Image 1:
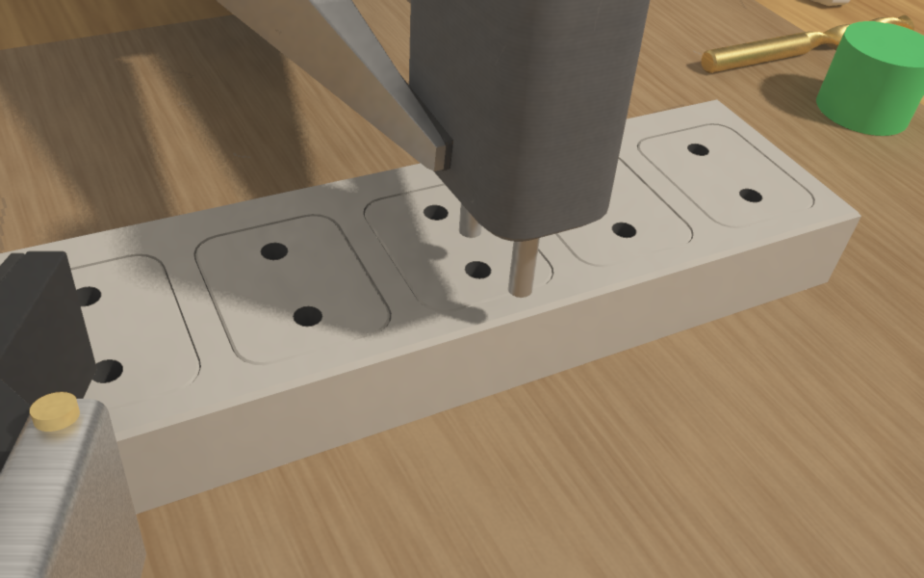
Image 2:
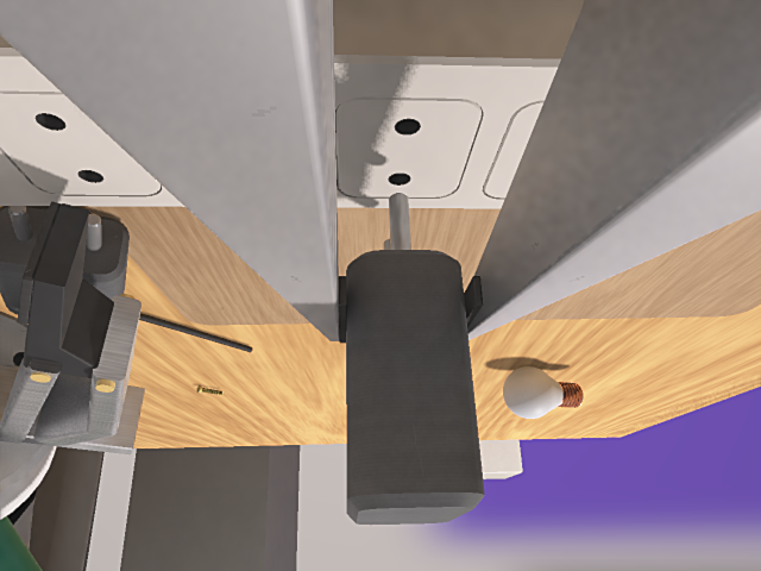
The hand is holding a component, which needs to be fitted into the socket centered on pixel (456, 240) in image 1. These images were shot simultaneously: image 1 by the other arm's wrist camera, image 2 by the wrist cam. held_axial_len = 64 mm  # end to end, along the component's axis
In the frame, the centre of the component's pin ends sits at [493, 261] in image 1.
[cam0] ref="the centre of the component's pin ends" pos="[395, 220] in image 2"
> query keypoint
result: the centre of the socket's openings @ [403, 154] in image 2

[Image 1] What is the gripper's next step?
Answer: Tilt the component's rear end 2.2° right and 3.5° to the near side, pivoting on its tip. Shift the component 7.7 mm left and 13.6 mm to the far side. Then guide it straight in.
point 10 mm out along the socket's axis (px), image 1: [460, 200]
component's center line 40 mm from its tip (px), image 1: [515, 55]
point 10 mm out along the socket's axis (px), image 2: [405, 195]
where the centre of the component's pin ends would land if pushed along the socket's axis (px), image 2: [394, 193]
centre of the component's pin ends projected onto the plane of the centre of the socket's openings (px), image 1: [489, 290]
